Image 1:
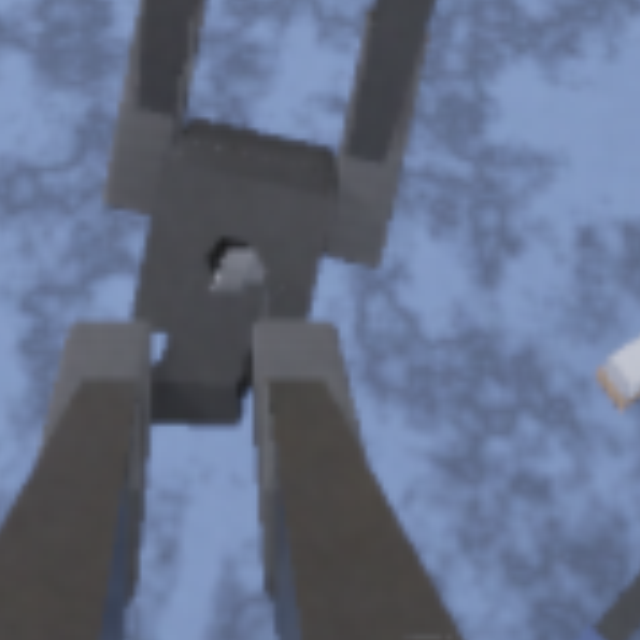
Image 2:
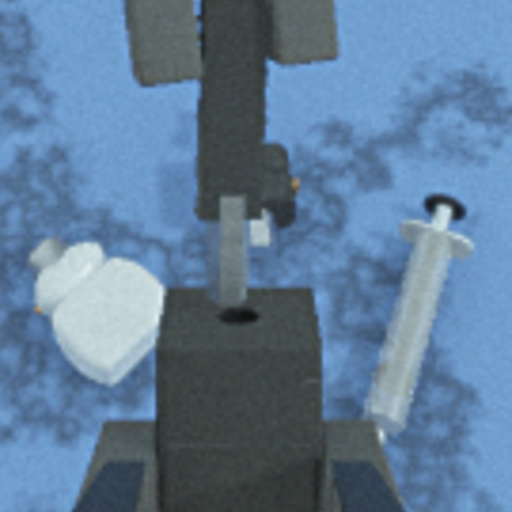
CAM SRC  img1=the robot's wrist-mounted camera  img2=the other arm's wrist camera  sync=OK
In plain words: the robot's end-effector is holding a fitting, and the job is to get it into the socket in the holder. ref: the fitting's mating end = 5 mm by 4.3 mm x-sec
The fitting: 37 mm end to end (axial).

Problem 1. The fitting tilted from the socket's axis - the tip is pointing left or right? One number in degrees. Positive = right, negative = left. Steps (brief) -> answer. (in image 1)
Tip at (242,270)
30 mm back along its center line: (204,374)
If it were straight, that would be at (212,378)
The difference has a component of 9.1 px left
At about 11.83 px/mm, that's 9.1 / 11.83 = 0.8 mm
Its rear end leans asin(0.8 / 30) = 2° that way, so its tip points right
So: +2
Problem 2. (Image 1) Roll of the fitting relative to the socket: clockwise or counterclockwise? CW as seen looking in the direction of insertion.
counterclockwise
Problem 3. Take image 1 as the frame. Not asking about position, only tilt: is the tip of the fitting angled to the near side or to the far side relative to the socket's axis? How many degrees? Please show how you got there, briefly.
Tip at (242,270)
30 mm back along its center line: (204,374)
If it were straight, that would be at (212,378)
The difference has a component of 0.4 px to the near side
At about 11.92 px/mm, that's 0.4 / 11.92 = 0.0 mm
Its rear end leans asin(0.0 / 30) = 0° that way
So: 0 degrees
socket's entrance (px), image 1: (230,262)
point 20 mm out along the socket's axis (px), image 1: (210,326)
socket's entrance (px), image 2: (238,316)
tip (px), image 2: (226,297)
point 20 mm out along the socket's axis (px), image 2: (238,154)
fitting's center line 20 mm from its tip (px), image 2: (230,135)
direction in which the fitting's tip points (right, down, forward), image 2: [-0.03, 0.99, 0.16]
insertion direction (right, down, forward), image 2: [0.00, 0.99, 0.16]
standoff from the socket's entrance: 2.4 mm
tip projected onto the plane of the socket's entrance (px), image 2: (226,316)
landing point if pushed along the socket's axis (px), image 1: (244,264)
